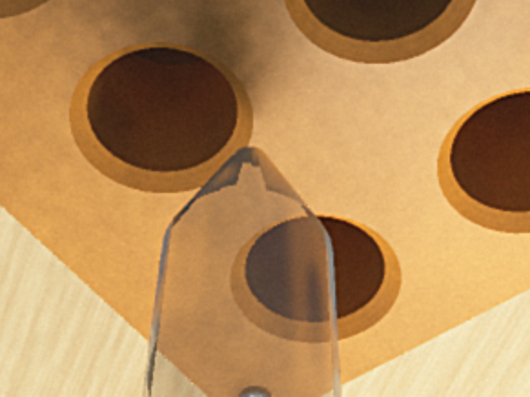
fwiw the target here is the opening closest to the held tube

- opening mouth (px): (161, 120)
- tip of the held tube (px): (250, 161)
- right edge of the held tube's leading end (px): (269, 163)
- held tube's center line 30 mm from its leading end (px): (243, 358)
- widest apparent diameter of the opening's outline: 153 px
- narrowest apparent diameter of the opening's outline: 124 px
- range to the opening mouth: 14.2 cm
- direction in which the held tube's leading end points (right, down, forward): [0.06, -0.46, 0.89]
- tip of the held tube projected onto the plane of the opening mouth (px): (249, 128)

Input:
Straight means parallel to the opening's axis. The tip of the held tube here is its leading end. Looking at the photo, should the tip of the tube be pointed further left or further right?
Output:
It should be pointed further left.

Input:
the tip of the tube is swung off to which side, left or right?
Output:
right

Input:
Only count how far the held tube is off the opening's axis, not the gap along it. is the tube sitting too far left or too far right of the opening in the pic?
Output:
too far right

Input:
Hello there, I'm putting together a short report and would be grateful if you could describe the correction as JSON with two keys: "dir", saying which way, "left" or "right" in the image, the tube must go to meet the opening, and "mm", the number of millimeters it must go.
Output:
{"dir": "left", "mm": 10.8}

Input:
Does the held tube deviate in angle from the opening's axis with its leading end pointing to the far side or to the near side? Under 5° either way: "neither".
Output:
neither
